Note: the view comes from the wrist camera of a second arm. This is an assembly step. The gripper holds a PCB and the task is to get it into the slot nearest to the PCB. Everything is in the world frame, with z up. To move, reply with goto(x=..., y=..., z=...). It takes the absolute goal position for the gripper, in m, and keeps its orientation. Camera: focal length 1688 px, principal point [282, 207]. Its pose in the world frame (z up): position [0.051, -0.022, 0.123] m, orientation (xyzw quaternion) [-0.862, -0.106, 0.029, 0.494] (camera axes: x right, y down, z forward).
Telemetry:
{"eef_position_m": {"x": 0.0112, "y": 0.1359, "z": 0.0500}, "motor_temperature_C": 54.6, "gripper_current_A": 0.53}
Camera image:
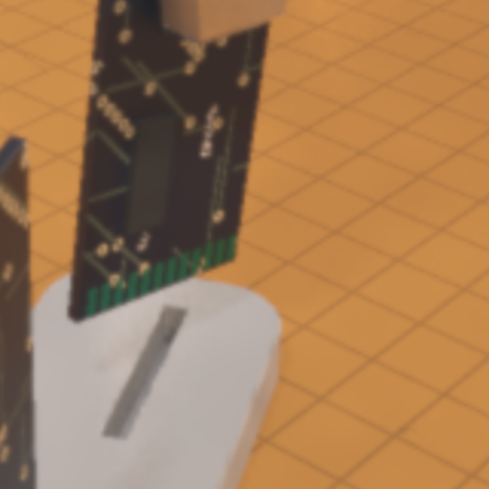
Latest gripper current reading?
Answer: 0.53 A
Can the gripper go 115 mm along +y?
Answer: goto(x=0.0112, y=0.2509, z=0.0500)
